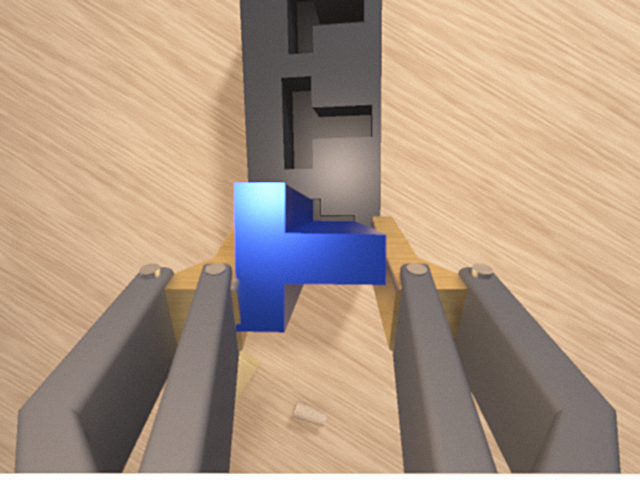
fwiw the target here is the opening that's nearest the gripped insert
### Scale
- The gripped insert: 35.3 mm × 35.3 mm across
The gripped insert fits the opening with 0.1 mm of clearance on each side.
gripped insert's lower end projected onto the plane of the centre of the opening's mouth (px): (330, 222)
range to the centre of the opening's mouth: 25.8 cm
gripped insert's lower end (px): (323, 231)
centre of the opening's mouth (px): (328, 225)
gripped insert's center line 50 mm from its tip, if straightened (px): (312, 246)

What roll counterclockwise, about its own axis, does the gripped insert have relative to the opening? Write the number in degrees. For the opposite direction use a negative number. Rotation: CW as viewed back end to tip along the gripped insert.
-1

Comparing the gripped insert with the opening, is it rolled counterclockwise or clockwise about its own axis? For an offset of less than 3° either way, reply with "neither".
neither
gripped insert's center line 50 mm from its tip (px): (320, 236)
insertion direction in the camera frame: [0.13, -0.15, 0.98]

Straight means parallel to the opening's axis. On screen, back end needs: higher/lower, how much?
Lower, 5°

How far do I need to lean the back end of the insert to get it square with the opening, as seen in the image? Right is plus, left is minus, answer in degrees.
-4°

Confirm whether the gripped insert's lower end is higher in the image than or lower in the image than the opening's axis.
higher

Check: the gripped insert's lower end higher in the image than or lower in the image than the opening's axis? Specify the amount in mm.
higher, 2 mm
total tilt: 7°
